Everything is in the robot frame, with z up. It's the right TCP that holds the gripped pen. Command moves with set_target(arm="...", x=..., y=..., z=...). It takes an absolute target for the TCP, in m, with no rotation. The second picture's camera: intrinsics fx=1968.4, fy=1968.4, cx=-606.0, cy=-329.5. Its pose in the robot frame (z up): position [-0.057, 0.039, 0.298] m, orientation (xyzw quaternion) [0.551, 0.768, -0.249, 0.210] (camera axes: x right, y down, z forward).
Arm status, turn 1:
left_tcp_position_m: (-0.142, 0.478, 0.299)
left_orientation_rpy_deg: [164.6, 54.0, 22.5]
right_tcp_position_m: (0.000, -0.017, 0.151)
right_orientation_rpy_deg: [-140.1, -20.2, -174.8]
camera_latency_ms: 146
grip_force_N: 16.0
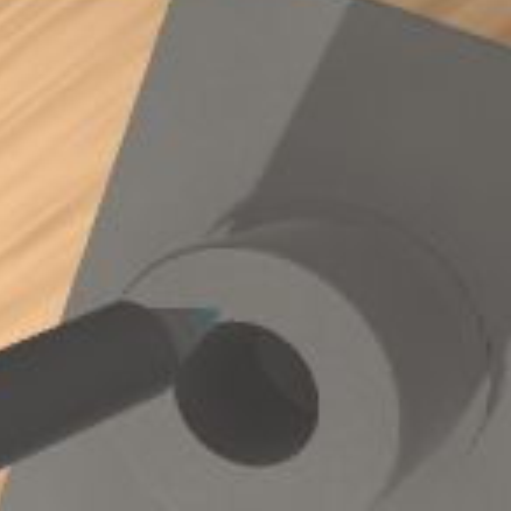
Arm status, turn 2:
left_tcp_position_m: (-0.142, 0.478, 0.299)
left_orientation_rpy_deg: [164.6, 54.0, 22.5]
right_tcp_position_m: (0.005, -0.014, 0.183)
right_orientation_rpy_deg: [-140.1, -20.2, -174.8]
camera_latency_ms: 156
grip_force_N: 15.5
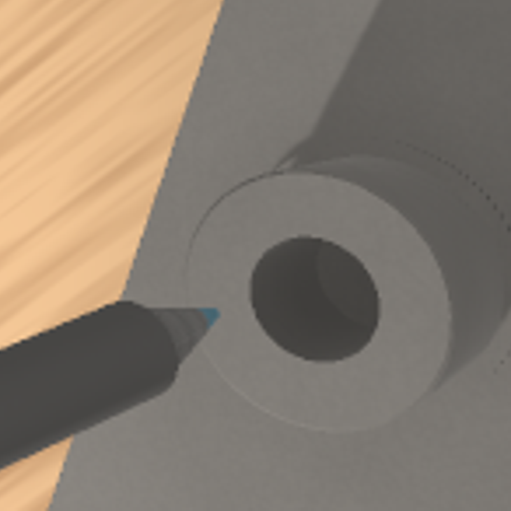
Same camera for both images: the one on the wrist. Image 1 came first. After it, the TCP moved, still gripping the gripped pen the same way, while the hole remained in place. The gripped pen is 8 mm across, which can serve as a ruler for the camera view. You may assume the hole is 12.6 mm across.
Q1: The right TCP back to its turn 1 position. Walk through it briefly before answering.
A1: Now at (0.005, -0.014, 0.183)
Move by (-0.005, -0.003, -0.032)
x: 0.005 - 0.005 = 0.000
y: -0.014 - 0.003 = -0.017
z: 0.183 - 0.032 = 0.151
Answer: set_target(arm="right", x=0.000, y=-0.017, z=0.151)

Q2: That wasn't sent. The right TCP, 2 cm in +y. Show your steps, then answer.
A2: Now at (0.005, -0.014, 0.183)
Move by (0.000, 0.020, 0.000)
x: 0.005 + 0.000 = 0.005
y: -0.014 + 0.020 = 0.006
z: 0.183 + 0.000 = 0.183
Answer: set_target(arm="right", x=0.005, y=0.006, z=0.183)

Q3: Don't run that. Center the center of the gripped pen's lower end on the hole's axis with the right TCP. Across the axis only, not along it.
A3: set_target(arm="right", x=0.008, y=-0.014, z=0.183)
